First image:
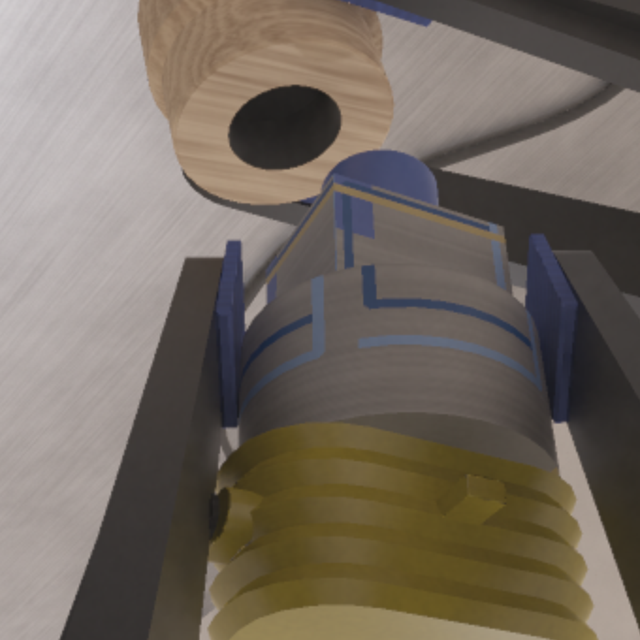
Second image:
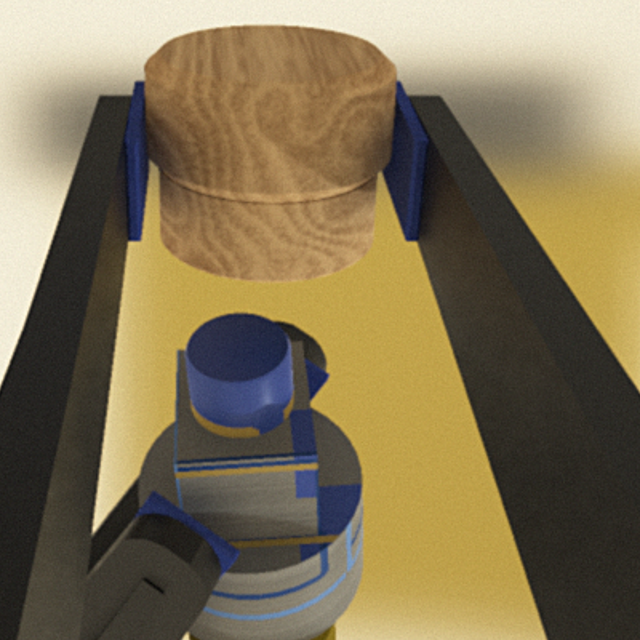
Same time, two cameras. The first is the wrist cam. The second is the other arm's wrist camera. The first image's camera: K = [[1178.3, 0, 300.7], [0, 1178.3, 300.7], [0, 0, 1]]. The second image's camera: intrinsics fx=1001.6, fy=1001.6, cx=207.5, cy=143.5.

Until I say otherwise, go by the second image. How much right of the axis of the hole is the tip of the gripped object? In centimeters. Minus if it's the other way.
-0.34
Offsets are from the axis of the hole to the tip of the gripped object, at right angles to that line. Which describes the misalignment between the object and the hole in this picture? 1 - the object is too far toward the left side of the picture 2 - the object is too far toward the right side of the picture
1
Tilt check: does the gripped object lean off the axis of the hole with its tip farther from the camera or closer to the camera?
Closer
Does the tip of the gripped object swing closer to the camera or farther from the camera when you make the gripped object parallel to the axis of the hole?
Farther
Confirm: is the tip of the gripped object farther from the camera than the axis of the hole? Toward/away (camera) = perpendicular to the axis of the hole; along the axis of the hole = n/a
No
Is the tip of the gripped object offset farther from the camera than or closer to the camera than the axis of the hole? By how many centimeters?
Closer, 0.79 cm
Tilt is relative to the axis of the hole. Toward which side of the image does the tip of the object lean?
Left
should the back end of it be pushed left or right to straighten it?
left
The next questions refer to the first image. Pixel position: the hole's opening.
[285, 129]
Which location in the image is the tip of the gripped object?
[378, 188]
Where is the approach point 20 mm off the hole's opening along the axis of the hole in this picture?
[320, 256]
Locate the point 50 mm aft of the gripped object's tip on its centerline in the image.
[404, 605]
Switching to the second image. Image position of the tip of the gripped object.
[237, 345]
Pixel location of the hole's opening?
[265, 233]
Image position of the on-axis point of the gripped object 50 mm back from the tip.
[261, 600]
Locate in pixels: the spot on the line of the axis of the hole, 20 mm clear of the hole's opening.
[263, 369]
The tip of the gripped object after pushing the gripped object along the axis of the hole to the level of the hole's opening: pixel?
[238, 261]
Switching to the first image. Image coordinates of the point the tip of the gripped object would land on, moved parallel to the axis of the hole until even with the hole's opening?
[355, 118]
